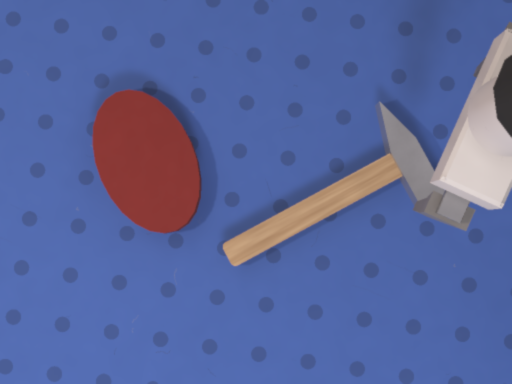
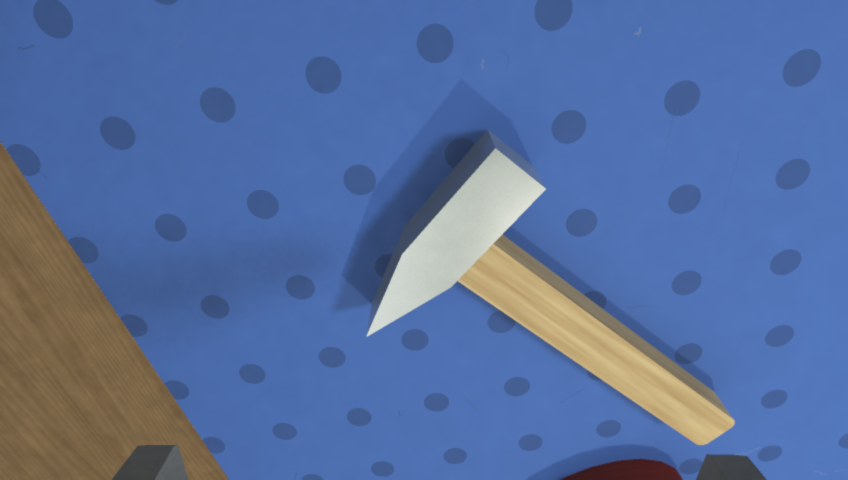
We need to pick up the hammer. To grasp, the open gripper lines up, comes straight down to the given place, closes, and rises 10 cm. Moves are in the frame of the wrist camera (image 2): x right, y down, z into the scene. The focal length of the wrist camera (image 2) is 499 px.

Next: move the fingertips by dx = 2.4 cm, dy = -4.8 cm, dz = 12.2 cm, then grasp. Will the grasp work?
Yes.

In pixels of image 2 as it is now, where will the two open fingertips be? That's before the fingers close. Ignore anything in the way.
[368, 235] and [603, 240]

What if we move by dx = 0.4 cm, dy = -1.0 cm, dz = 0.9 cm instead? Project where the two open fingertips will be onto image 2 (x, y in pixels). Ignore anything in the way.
[222, 399] and [697, 407]

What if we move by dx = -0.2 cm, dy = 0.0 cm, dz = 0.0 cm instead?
[174, 463] and [690, 471]

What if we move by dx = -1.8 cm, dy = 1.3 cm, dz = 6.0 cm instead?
[215, 421] and [541, 427]

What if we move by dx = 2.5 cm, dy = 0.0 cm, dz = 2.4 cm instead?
[329, 421] and [746, 428]

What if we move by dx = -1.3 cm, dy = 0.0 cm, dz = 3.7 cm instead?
[201, 403] and [579, 410]

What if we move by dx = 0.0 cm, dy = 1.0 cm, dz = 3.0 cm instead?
[237, 451] and [637, 458]

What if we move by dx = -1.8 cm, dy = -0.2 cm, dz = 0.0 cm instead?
[96, 453] and [612, 461]
